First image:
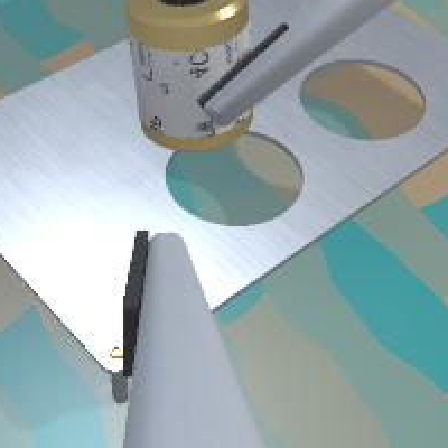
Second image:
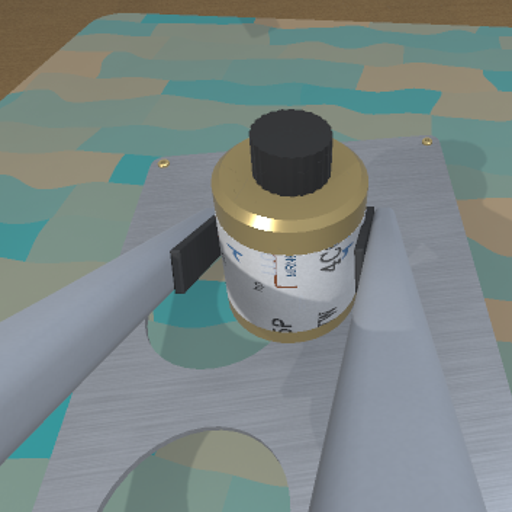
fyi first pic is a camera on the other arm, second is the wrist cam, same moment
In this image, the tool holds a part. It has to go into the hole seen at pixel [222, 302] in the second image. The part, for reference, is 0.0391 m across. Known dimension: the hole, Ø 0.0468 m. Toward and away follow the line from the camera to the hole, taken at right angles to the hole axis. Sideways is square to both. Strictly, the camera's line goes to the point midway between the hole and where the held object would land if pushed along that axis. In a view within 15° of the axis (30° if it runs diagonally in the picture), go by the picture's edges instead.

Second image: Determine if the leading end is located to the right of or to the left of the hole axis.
right
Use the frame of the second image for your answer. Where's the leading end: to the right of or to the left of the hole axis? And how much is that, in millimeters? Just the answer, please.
21.5 mm right
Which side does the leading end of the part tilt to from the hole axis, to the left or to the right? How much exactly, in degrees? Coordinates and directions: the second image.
7 deg left
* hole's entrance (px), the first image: (234, 175)
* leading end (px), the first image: (197, 122)
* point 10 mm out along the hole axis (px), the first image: (235, 153)
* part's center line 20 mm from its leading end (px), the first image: (192, 73)
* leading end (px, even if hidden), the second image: (294, 291)
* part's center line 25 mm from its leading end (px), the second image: (293, 238)
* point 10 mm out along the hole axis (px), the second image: (214, 282)
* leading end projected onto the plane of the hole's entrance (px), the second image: (296, 302)
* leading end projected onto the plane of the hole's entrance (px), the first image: (196, 134)
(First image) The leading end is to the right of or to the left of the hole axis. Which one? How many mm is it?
13.5 mm left
